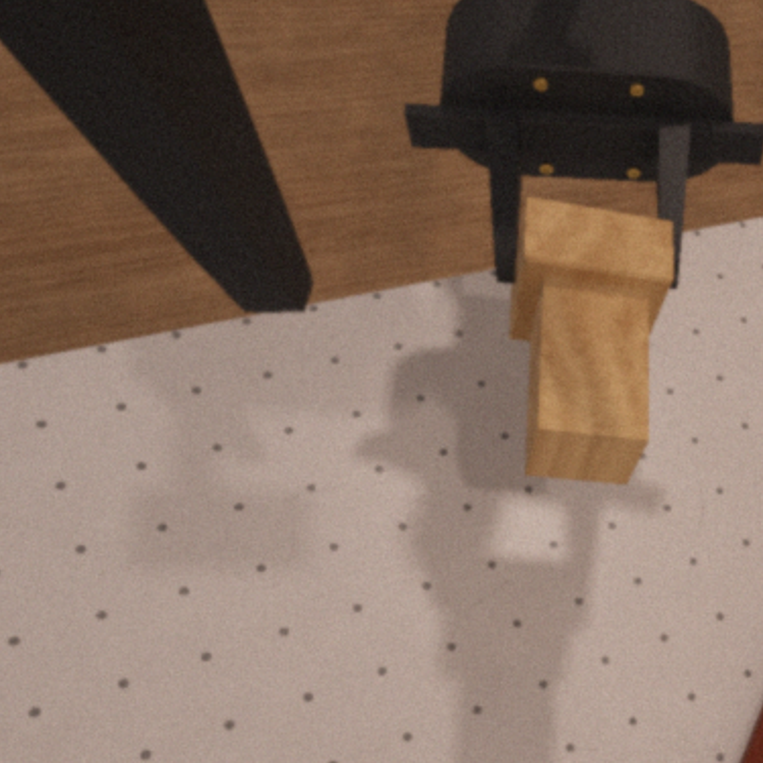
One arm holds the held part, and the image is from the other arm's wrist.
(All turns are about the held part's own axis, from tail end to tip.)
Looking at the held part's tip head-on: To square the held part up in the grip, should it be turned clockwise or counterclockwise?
counterclockwise
